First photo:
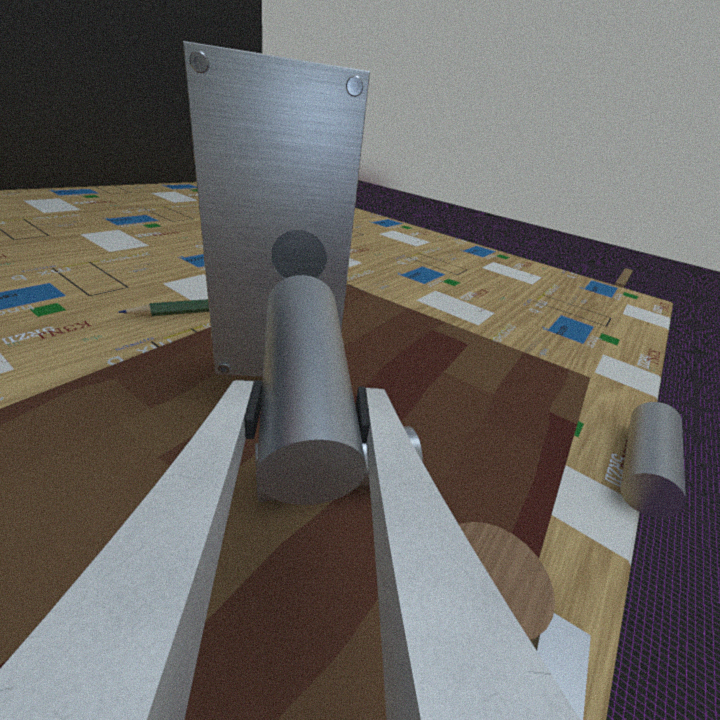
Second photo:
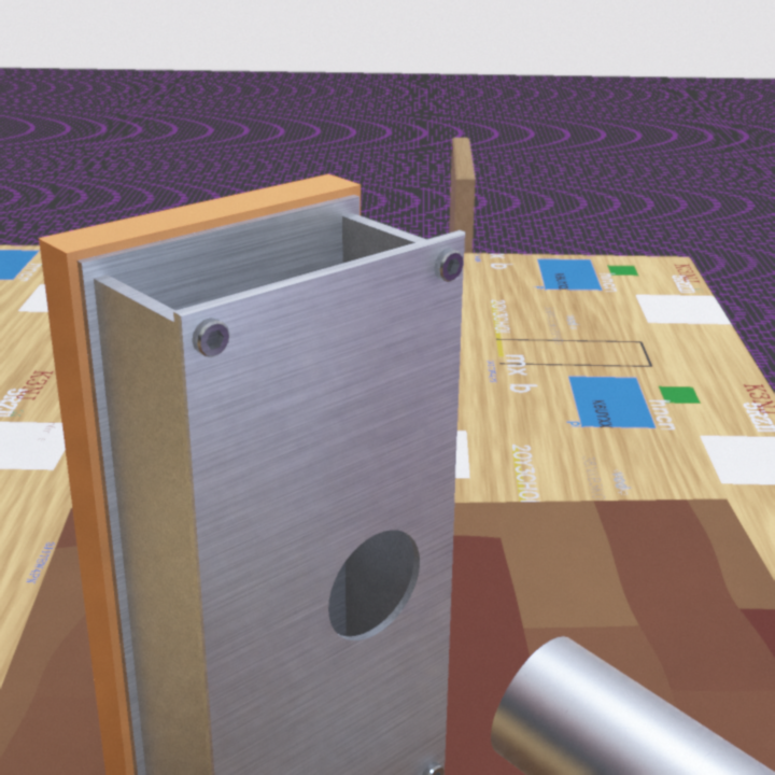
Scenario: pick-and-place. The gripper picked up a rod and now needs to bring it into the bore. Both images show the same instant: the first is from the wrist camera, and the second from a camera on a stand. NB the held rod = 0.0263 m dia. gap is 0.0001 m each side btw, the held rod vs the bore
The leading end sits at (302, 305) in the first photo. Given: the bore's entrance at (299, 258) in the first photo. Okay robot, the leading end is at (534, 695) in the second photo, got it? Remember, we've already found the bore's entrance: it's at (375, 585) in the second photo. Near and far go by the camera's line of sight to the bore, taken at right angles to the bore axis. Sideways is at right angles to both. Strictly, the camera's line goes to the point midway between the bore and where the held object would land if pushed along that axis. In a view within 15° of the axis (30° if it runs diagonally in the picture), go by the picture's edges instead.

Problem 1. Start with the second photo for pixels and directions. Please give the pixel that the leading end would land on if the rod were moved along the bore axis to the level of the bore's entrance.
(386, 595)

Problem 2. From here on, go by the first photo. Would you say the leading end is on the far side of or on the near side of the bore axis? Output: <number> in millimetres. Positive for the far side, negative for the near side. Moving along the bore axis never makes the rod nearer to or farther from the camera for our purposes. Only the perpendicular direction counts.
3.9

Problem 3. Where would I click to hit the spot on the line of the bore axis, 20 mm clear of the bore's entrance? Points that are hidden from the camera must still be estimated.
(297, 273)

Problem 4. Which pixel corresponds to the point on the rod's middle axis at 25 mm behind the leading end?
(304, 344)

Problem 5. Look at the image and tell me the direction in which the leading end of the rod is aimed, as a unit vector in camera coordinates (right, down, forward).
[-0.15, -0.63, 0.76]

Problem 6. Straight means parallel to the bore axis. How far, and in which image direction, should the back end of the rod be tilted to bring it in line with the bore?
5° to the left

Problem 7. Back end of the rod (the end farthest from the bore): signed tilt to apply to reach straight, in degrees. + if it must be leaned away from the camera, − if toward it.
-6°

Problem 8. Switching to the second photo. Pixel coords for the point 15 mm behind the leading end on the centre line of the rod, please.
(596, 739)

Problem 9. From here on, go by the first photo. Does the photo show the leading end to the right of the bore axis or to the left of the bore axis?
right

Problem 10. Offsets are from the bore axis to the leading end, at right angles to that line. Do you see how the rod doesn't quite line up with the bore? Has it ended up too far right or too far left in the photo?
It's ended up too far right.

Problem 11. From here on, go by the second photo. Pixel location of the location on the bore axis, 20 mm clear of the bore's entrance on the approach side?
(438, 628)

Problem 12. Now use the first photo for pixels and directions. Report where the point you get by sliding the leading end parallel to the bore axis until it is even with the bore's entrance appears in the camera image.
(305, 266)

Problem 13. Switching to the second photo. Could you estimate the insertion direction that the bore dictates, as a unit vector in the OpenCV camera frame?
[-0.67, -0.32, 0.67]
